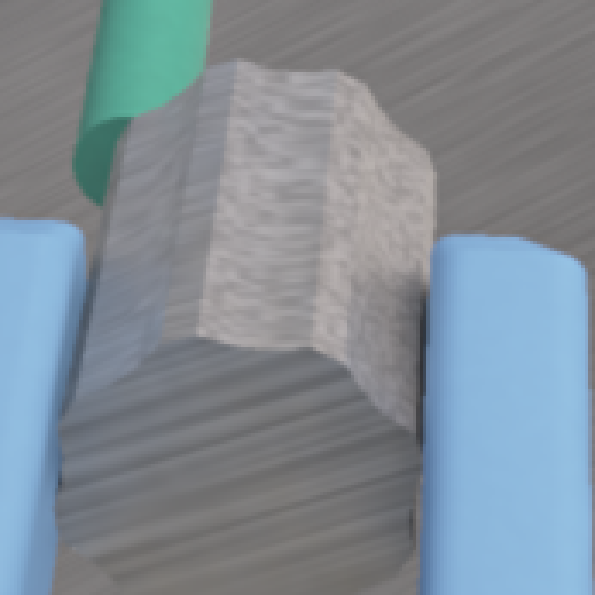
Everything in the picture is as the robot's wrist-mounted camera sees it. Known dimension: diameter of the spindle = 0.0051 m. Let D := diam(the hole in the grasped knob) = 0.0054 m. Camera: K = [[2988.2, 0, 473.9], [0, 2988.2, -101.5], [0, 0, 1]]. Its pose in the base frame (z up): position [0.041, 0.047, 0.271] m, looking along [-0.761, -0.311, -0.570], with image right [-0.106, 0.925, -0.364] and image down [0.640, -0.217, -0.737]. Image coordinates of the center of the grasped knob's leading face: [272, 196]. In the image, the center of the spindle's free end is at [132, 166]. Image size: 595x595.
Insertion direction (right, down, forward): [-0.02, -0.47, 0.88]

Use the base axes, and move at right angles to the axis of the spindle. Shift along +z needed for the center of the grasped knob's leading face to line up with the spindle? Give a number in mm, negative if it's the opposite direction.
3.2

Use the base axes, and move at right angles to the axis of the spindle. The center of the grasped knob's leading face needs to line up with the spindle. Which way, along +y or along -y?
-y

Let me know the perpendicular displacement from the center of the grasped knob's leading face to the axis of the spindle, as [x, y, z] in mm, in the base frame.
[0.5, -5.2, 3.2]

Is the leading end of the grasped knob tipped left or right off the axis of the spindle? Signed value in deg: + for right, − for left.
1.4

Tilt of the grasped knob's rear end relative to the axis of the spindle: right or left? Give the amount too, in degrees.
Left, 1.4°
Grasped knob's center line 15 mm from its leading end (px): [246, 412]

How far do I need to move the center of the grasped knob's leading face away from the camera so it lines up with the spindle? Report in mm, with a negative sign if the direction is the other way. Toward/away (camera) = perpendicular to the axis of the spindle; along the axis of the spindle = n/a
-0.2
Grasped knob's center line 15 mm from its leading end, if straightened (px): [256, 415]
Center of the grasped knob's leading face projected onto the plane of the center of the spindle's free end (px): [273, 186]

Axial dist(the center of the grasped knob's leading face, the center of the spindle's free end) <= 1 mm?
Yes
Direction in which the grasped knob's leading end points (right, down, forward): [0.01, -0.47, 0.88]
